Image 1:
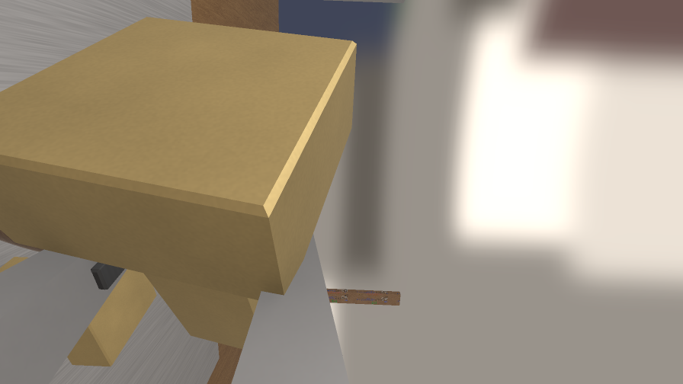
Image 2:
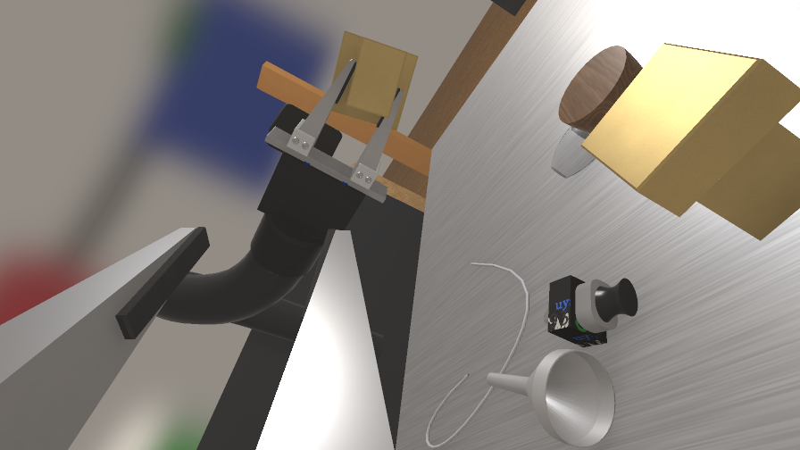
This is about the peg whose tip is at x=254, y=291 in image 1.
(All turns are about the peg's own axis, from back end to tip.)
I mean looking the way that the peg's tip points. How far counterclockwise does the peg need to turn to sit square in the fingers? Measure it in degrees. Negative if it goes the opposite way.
13.2
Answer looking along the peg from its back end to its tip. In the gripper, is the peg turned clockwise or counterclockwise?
Clockwise
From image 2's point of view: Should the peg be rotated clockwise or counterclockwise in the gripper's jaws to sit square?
Clockwise
